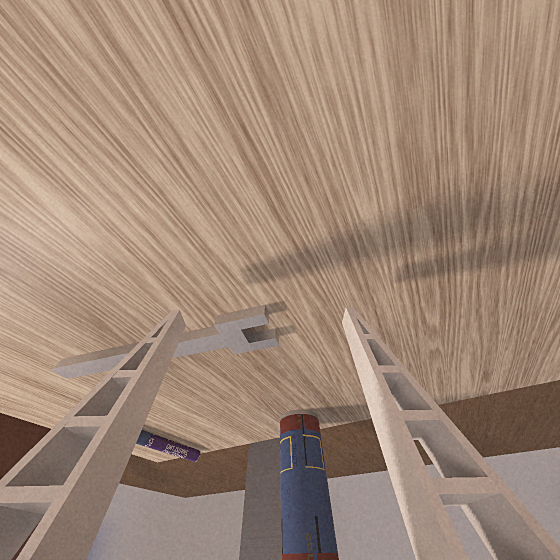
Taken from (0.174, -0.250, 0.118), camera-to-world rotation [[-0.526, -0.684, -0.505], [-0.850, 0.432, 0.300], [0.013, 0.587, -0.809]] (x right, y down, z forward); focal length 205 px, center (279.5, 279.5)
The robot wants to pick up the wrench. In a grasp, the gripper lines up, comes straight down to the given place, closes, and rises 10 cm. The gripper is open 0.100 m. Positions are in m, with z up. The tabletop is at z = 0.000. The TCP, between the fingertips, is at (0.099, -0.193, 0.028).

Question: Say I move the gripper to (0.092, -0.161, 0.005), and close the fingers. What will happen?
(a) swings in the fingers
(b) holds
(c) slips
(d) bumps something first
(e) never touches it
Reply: b

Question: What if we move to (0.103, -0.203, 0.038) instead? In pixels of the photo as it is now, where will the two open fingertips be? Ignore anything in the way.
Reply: (183, 319) and (363, 317)

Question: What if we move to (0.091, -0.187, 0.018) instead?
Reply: (190, 318) and (335, 315)
